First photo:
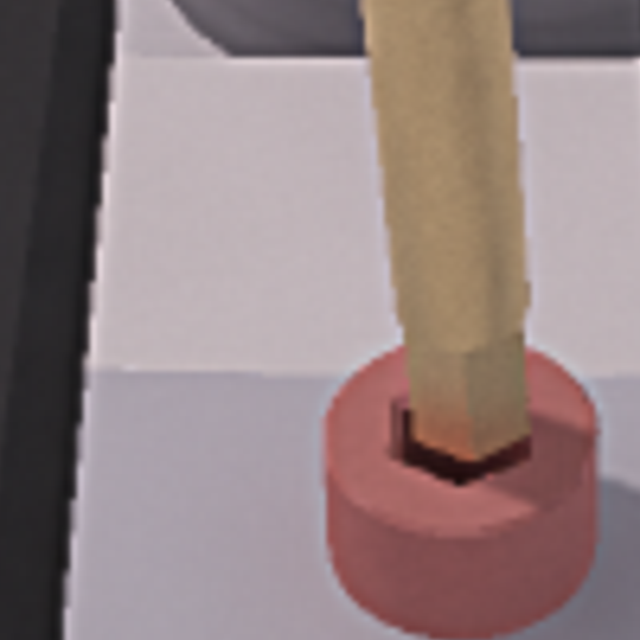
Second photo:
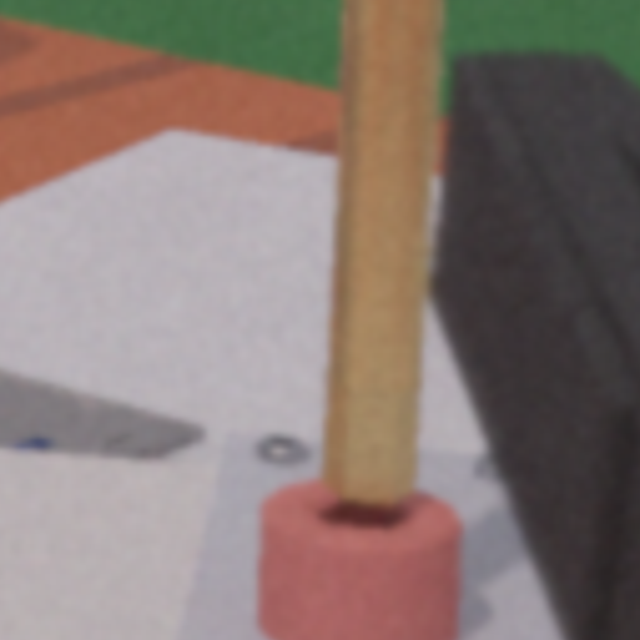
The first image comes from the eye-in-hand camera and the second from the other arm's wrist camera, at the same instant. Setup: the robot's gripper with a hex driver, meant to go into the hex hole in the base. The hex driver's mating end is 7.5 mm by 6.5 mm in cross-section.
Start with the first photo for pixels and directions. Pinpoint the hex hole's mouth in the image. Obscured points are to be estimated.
[460, 429]
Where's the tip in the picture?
[472, 418]
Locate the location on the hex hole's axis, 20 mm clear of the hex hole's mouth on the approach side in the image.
[456, 184]
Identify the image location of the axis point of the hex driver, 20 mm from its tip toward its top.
[451, 175]
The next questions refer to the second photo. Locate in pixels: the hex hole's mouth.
[360, 510]
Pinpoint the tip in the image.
[368, 490]
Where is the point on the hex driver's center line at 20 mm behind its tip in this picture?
[380, 255]
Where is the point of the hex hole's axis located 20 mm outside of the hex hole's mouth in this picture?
[368, 271]
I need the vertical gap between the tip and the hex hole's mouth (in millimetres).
2 mm
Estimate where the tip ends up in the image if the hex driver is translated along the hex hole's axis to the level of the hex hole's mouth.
[367, 508]
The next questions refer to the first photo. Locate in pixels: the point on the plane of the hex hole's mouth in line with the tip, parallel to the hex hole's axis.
[472, 435]
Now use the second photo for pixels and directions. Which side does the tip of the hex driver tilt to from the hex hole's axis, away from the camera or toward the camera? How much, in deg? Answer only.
away, 3°
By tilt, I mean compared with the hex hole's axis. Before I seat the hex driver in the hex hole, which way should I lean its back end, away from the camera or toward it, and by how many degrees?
Away from the camera, by 3 degrees.
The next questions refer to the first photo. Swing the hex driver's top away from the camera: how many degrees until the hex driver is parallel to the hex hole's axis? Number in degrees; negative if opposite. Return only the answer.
+1
